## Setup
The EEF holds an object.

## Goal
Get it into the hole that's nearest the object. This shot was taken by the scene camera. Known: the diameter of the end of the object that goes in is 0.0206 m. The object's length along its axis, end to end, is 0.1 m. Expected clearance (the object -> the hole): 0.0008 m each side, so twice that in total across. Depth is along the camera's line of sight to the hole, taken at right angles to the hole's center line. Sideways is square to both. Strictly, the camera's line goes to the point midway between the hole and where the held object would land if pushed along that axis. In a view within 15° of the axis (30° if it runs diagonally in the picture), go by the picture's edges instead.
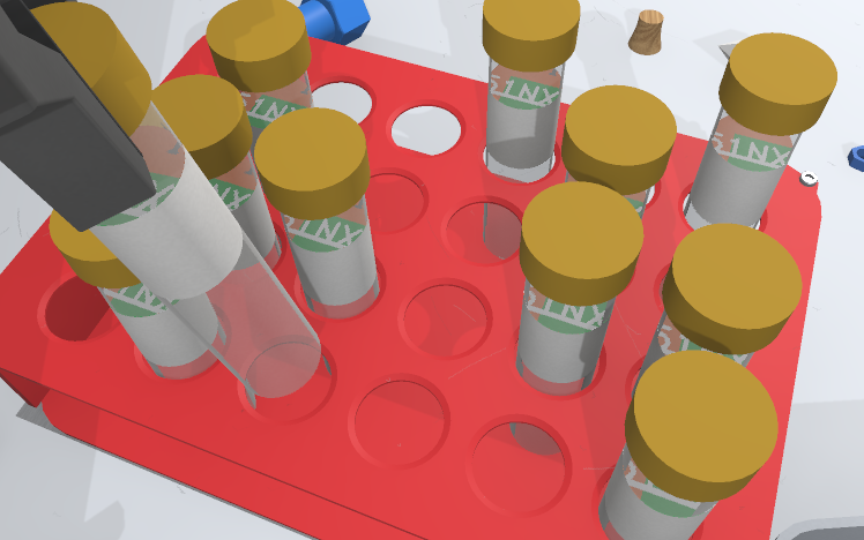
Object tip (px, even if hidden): (280,358)

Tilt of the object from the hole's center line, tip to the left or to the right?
Right
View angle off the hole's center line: 28°

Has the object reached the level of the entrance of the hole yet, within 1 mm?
No
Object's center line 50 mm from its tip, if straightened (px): (234,238)
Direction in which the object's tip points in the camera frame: [0.18, 0.54, 0.82]
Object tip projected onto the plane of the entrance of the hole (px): (291,385)
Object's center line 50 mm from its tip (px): (190,250)
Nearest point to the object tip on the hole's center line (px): (277,352)

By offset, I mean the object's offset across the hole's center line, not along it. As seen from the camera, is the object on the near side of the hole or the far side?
near

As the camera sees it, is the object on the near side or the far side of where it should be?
the near side
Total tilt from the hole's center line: 10°
